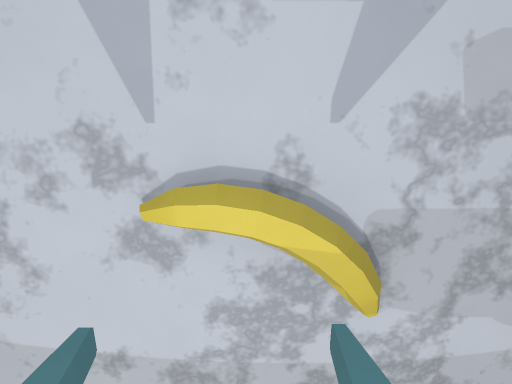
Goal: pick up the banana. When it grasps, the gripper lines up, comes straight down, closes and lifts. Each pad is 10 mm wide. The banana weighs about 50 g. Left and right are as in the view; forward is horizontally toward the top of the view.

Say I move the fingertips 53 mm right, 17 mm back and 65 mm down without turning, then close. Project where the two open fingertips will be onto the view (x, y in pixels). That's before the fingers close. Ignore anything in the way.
(263, 269) and (412, 268)

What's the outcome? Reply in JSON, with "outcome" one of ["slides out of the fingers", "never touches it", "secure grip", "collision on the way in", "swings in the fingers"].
{"outcome": "never touches it"}

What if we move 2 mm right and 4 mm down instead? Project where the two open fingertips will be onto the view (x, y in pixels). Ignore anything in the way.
(104, 330) and (333, 327)

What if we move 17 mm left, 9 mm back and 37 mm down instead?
(87, 293) and (267, 291)

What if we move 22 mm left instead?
(19, 338) and (257, 335)

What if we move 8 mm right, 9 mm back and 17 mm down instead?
(140, 325) and (342, 323)

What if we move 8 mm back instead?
(98, 360) and (328, 356)
